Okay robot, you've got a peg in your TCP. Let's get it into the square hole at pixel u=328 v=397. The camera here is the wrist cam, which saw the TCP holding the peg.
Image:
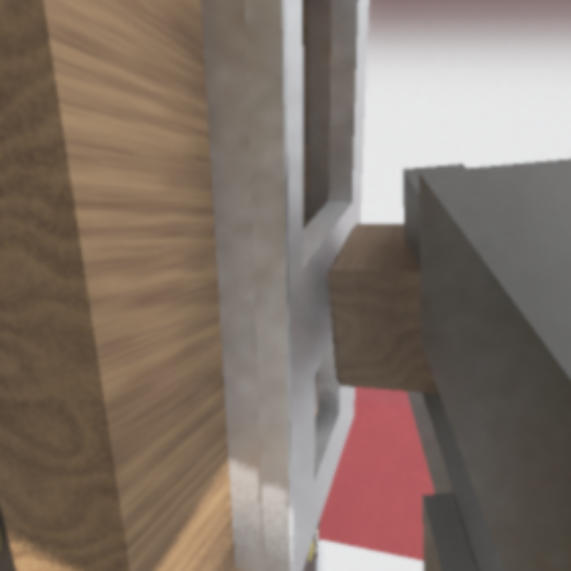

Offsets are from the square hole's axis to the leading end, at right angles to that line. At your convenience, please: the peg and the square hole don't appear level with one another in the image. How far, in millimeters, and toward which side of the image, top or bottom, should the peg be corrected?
Toward the bottom, 21.5 mm
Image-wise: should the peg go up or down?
Down
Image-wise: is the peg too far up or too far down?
Too far up
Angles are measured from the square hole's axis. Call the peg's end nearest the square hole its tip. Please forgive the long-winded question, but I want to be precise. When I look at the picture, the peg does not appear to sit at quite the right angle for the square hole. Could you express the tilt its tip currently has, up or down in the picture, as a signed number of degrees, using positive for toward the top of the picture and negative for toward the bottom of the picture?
-4°
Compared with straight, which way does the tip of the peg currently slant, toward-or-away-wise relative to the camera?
Away from the camera
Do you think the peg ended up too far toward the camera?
Yes
